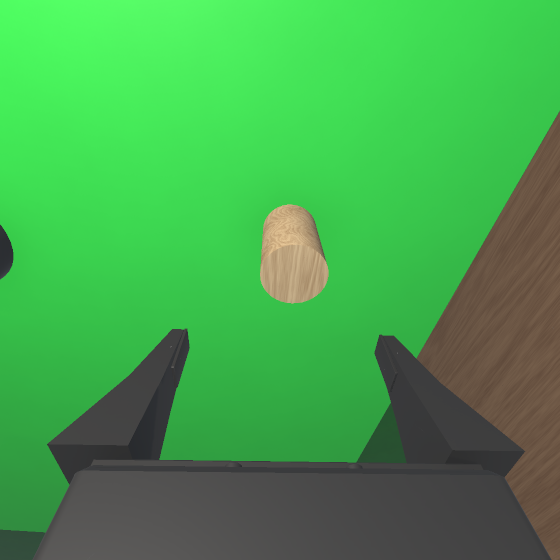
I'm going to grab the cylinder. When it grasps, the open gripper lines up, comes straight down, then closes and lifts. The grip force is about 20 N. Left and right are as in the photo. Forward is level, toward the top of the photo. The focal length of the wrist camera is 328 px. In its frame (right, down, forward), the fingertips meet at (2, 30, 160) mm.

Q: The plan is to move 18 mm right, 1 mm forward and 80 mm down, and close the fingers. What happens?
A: It's held firmly, and lifts cleanly.
